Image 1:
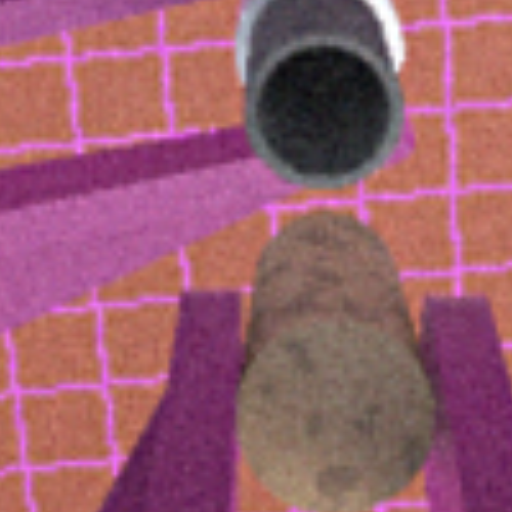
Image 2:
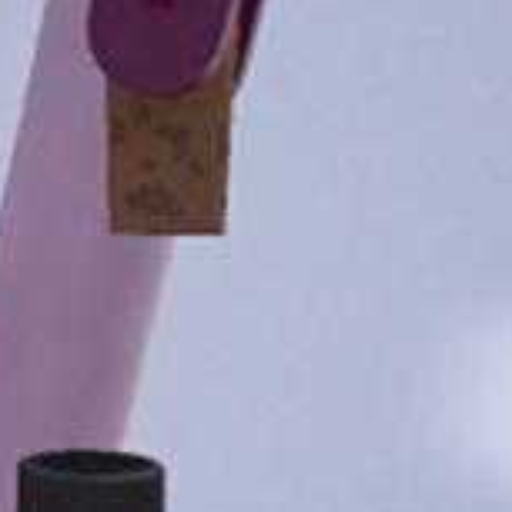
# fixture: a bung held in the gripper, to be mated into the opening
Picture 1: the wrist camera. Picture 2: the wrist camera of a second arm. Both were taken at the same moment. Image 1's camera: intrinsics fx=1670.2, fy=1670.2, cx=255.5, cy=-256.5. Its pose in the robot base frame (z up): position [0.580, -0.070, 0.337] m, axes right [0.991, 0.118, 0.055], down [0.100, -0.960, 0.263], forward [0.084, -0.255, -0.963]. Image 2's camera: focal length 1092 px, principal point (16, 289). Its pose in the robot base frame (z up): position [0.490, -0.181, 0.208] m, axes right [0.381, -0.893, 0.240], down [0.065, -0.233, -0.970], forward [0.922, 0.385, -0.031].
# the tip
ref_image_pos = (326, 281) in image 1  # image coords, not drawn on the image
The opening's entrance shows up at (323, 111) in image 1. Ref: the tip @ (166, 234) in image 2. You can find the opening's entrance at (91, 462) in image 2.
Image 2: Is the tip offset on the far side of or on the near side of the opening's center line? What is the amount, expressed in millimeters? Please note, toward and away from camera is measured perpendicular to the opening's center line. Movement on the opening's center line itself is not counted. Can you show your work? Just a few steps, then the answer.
Image 2: tip at (166, 234), opening at (91, 462)
Image 1: tip at (326, 281), opening at (323, 111)
Let g be the gap along the axis, d the offset away from image 2's camera, and s the offset to the right in image 2
s ≈ 7.5 mm
In image 2 it looks 24.0 mm out along the axis: 0.98 g + 0.19 d - 0.01 s = 24.0
In image 1 it looks -1.1 mm across the axis (right is positive): 1.0 d + 0.09 s = -1.1
Solving: g = 24.9 mm, d = -1.8 mm
=> Near side, 1.8 mm

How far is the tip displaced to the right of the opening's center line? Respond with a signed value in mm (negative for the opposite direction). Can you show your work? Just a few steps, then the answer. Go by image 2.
Tip at (166, 234), opening at (91, 462)
Gap along the axis ≈ 24.9 mm
Pushed straight in, it lands at (161, 468)
Its miss has a component of 70.6 px right
Scale that way ≈ 9.36 px/mm
Offset = 70.6 / 9.36 = 7.5 mm
=> 7.5
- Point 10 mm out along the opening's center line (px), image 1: (326, 140)
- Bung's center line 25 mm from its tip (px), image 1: (335, 415)
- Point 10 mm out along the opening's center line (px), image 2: (92, 371)
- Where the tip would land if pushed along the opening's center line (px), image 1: (319, 188)
